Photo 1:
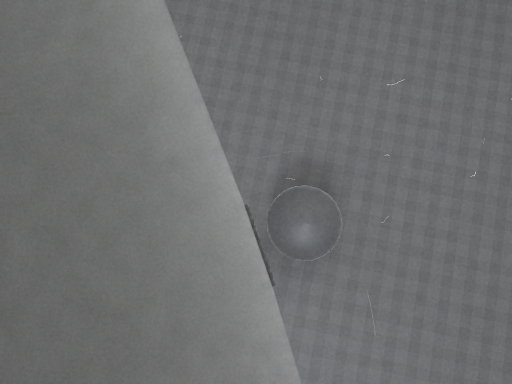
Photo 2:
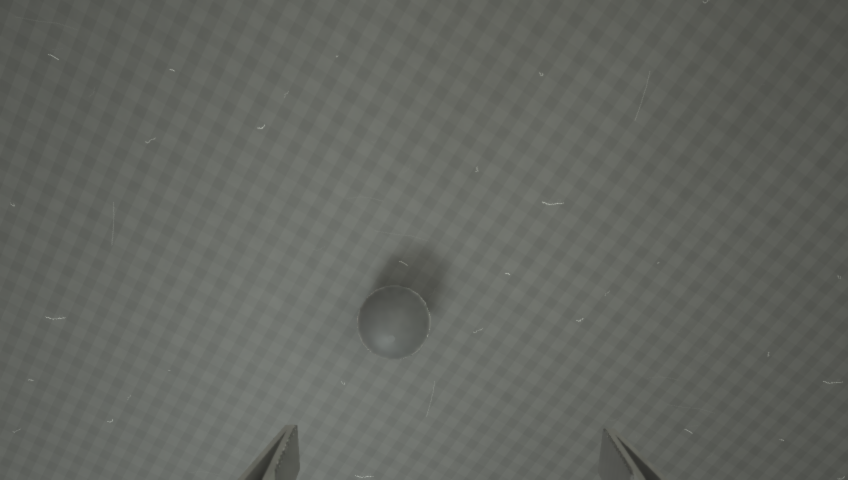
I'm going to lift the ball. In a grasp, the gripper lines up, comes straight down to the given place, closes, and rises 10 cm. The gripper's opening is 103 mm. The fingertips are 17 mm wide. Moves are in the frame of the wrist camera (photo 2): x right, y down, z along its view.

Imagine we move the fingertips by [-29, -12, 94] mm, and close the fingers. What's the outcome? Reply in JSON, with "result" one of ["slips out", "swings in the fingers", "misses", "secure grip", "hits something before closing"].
{"result": "secure grip"}

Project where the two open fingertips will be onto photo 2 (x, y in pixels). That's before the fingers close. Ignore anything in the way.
[296, 344] and [480, 346]

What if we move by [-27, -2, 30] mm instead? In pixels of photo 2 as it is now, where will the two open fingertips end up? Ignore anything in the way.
[254, 407] and [506, 410]

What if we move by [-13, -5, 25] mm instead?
[284, 405] and [542, 408]

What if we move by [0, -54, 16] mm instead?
[310, 284] and [583, 288]
